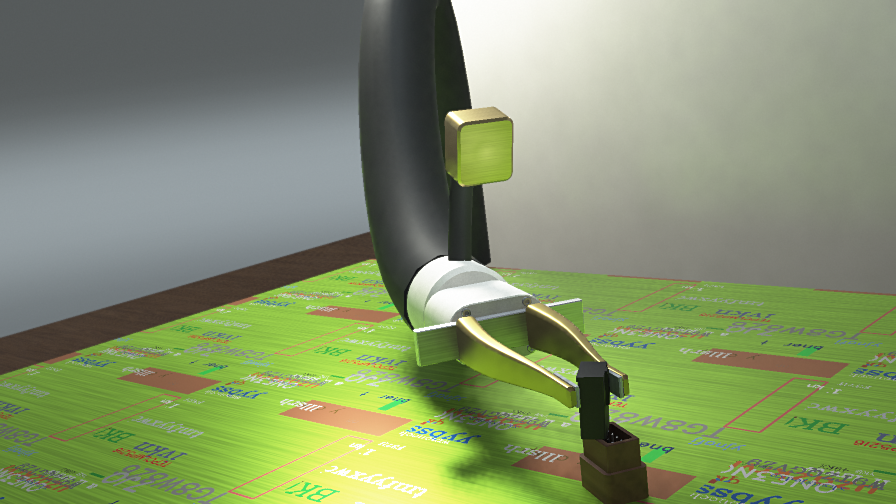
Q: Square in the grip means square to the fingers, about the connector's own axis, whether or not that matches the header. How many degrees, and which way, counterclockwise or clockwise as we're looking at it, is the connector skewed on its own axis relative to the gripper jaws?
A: 30 degrees clockwise
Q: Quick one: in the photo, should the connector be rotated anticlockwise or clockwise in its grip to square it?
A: It should be rotated anticlockwise in its grip.
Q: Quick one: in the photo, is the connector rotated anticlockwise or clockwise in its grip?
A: It's rotated clockwise in its grip.
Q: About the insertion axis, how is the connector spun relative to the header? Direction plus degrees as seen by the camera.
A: CW 30°
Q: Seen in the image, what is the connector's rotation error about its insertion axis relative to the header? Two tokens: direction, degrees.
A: clockwise 30
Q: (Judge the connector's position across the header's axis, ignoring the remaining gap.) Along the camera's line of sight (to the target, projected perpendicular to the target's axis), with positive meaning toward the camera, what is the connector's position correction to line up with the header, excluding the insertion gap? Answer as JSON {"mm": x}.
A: {"mm": 2.7}
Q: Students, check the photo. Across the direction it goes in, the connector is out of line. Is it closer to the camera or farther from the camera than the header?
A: Farther
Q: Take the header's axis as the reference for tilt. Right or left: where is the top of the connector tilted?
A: right
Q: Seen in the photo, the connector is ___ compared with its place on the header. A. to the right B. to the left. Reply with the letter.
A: B
